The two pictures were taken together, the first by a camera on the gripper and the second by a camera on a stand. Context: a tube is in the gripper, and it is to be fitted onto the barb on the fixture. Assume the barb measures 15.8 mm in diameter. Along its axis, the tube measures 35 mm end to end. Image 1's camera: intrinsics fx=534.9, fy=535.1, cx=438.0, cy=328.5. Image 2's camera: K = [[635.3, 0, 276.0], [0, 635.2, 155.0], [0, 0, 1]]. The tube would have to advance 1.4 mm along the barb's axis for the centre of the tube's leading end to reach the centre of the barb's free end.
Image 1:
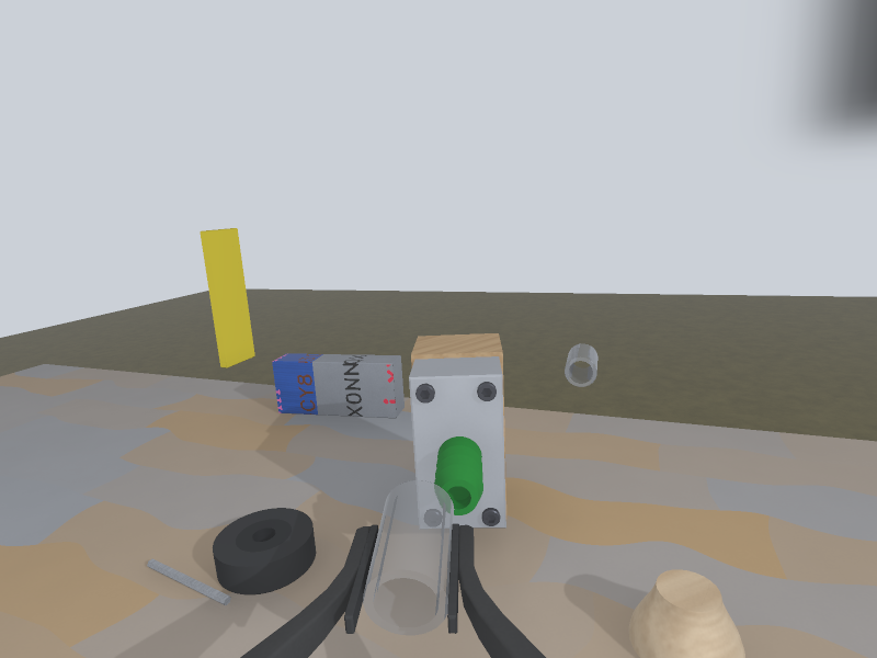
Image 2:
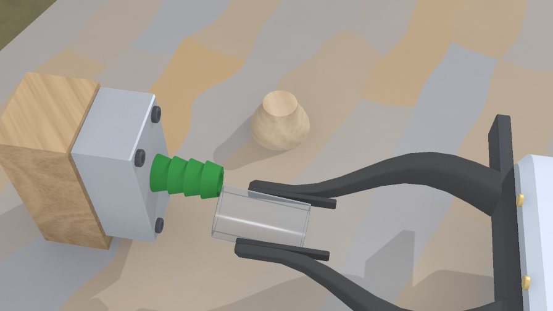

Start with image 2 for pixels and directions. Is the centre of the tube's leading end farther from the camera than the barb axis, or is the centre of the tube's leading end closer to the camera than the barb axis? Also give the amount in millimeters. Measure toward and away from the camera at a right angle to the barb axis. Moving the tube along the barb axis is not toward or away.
4 mm closer
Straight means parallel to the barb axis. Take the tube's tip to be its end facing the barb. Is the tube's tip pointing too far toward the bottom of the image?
No
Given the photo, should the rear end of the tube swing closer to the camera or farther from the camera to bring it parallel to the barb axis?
Closer
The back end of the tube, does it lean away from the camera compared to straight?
Yes
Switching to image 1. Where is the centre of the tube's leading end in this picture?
(419, 508)
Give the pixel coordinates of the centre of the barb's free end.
(458, 497)
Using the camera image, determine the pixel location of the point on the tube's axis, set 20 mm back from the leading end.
(412, 557)
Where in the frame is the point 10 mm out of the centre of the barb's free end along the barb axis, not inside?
(457, 516)
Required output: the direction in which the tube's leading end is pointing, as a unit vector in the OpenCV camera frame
[0.06, -0.35, 0.93]
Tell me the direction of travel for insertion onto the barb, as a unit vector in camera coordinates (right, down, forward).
[0.06, -0.24, 0.97]
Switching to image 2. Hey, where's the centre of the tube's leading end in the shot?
(217, 211)
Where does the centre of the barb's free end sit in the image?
(220, 181)
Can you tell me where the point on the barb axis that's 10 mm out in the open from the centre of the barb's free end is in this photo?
(244, 185)
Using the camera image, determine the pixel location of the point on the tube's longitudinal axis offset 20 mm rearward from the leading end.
(267, 222)
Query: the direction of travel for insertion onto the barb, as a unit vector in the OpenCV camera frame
[-0.99, -0.13, 0.10]
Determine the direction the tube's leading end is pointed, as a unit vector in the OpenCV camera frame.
[-0.98, -0.22, 0.01]
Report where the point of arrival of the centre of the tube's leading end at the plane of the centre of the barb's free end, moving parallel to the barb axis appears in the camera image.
(214, 210)
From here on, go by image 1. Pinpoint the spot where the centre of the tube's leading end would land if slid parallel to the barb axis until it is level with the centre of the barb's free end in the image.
(419, 506)
